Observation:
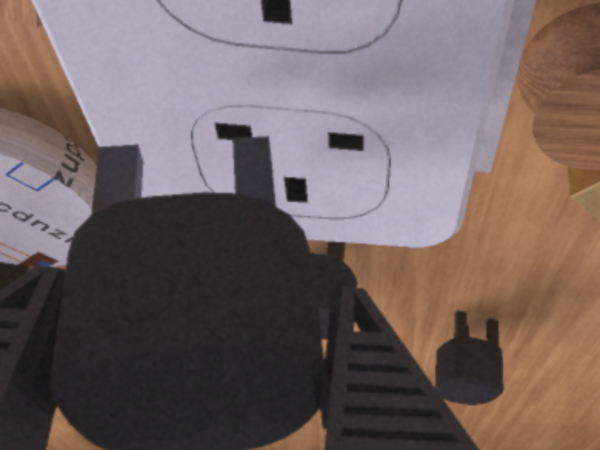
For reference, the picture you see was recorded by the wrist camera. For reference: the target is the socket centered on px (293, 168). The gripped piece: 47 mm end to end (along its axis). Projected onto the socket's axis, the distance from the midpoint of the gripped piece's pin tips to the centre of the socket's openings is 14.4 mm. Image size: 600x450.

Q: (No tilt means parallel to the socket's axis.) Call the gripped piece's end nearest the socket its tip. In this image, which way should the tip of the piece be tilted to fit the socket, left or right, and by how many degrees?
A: Right, 10 degrees

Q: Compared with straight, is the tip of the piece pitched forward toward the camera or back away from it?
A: The tip is pitched back away from the camera.

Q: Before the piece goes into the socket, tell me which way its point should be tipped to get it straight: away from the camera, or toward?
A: Toward

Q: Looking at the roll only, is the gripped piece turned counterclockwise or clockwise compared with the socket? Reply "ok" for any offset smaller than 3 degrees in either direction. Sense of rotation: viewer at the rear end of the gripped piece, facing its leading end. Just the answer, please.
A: ok

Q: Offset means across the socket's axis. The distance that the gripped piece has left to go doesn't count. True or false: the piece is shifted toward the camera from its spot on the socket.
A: True
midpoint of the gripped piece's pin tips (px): (197, 187)
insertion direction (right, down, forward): [0.02, -0.87, 0.49]
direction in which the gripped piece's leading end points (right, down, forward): [-0.20, -0.78, 0.59]
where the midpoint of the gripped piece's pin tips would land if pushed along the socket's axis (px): (211, 129)
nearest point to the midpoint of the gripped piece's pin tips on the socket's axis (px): (285, 224)
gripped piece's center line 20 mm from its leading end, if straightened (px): (175, 279)
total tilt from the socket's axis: 15 degrees
